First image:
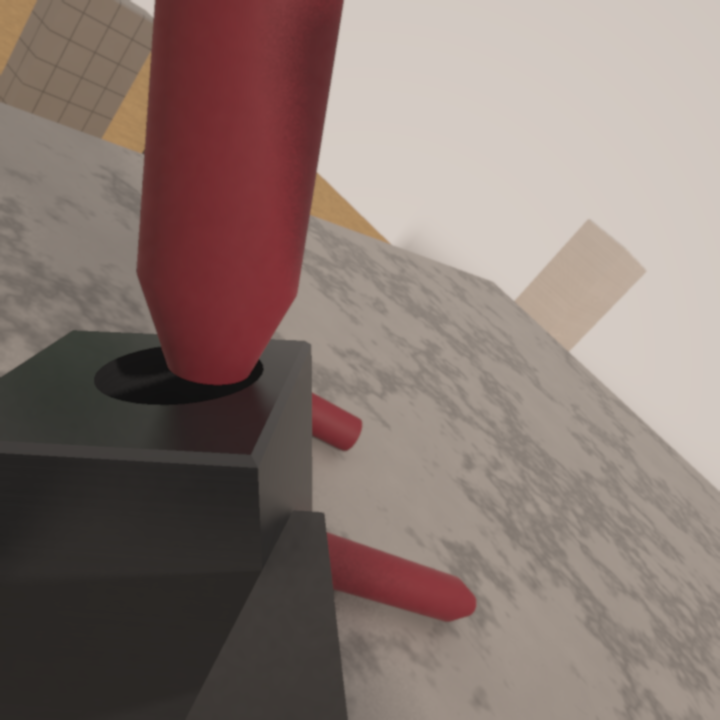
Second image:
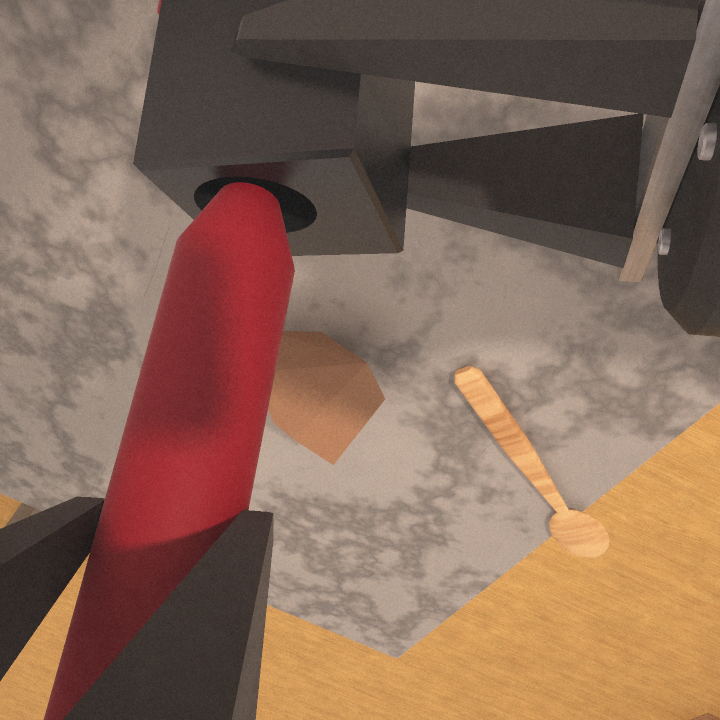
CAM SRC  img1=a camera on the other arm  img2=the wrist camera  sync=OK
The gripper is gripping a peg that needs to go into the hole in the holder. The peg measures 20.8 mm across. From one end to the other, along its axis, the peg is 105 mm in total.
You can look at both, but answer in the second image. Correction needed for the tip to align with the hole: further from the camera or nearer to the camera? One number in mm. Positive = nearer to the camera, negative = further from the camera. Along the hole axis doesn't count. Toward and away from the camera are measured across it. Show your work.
The second image: tip at (249, 201), hole at (256, 207)
The first image: tip at (209, 367), hole at (181, 370)
Let g be the gap along the axis, d the offset away from the second image's camera, and s the offset to the right in the second image
s ≈ -1.3 mm
In the second image it looks -0.8 mm out along the axis: 0.9 g + 0.43 d = -0.8
In the first image it looks 3.8 mm across the axis (right is positive): -0.68 d - 0.73 s = 3.8
Solving: g = 1.1 mm, d = -4.2 mm
Answer: -4.2

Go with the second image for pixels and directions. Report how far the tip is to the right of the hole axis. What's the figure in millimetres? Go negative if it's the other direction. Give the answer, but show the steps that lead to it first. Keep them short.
Tip at (249, 201), hole at (256, 207)
Gap along the axis ≈ 1.1 mm
Pushed straight in, it lands at (250, 196)
Its miss has a component of 7.2 px to the left
Scale that way ≈ 5.51 px/mm
Offset = 7.2 / 5.51 = 1.3 mm
Answer: -1.3

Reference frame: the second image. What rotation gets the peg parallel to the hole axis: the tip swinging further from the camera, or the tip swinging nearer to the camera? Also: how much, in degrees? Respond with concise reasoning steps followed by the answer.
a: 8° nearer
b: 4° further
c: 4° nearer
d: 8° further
If it were straight, the peg would be seen about 64° from end-on
It's seen about 56° from end-on
Its tail end leans 64 - 56 = 8° nearer to the camera, so its tip points further from the camera
Answer: a

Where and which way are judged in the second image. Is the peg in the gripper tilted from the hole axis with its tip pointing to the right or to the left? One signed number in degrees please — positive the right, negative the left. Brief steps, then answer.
Tip at (249, 201)
50 mm back along its center line: (186, 471)
If it were straight, that would be at (213, 480)
The difference has a component of 26.9 px to the left
At about 6.45 px/mm, that's 26.9 / 6.45 = 4.2 mm
Its tail end leans asin(4.2 / 50) = 5° that way, so its tip points to the right
Answer: 5

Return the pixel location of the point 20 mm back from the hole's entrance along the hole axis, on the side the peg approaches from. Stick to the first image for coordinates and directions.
(169, 227)

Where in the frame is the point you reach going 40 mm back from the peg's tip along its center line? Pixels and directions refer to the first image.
(245, 55)

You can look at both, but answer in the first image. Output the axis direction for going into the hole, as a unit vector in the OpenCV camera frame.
[-0.02, 0.93, 0.36]

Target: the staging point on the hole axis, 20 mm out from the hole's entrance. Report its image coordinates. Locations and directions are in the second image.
(243, 308)

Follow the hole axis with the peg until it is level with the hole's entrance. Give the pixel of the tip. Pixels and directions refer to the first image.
(209, 374)

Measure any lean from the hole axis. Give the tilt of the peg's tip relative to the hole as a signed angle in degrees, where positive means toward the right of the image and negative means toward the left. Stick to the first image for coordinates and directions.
-9°

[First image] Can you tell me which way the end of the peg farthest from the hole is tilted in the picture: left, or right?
Right
